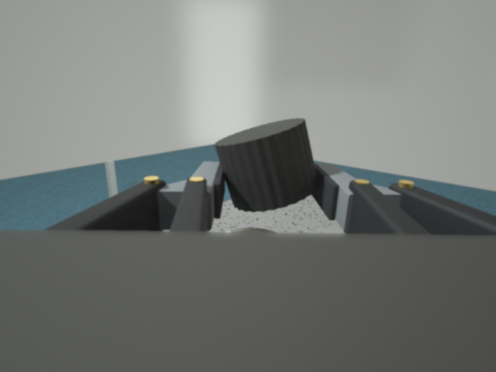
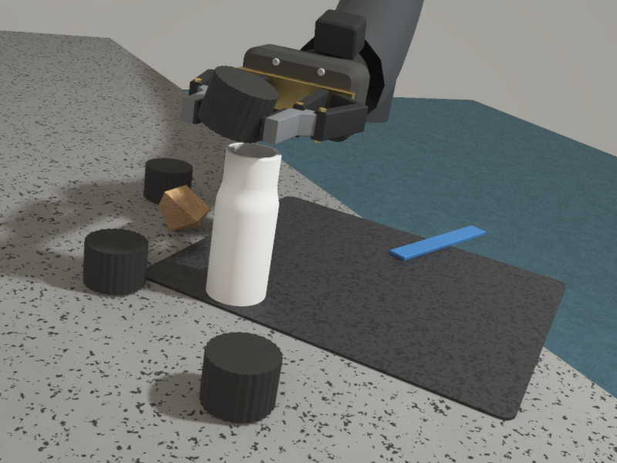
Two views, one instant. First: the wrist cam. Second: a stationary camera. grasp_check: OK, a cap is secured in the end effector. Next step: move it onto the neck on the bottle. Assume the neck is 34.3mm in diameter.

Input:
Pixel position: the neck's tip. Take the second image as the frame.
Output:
(254, 150)
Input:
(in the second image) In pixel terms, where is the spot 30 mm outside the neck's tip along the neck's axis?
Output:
(260, 103)
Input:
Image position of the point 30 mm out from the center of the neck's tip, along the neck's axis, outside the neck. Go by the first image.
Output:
(255, 175)
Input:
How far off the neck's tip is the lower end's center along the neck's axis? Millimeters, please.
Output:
17 mm
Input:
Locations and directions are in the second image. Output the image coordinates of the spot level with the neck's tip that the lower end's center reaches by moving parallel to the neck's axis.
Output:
(226, 153)
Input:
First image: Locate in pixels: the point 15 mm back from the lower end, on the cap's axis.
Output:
(266, 161)
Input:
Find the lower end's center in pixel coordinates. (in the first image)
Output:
(274, 192)
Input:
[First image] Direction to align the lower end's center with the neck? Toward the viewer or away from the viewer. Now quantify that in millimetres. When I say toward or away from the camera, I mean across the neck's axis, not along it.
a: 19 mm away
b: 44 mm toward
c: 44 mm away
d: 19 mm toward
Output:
d
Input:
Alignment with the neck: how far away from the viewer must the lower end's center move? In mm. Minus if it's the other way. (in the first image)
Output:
-19
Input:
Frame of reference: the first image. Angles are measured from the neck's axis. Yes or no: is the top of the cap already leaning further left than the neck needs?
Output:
yes
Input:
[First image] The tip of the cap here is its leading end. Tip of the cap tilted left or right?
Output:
Right
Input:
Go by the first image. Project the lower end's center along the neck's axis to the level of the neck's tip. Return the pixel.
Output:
(272, 225)
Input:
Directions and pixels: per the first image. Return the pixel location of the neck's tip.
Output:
(253, 245)
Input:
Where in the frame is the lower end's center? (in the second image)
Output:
(229, 125)
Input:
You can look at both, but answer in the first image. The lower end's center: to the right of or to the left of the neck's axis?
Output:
Right
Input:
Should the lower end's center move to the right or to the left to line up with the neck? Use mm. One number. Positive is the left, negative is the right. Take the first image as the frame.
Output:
8
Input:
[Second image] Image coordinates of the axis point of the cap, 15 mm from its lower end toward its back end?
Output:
(238, 103)
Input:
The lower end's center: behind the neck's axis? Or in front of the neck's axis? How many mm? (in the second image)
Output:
13 mm in front
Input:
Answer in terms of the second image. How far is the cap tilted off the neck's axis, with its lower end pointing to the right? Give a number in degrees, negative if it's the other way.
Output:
-15
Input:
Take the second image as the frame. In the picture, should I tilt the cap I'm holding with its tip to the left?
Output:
No
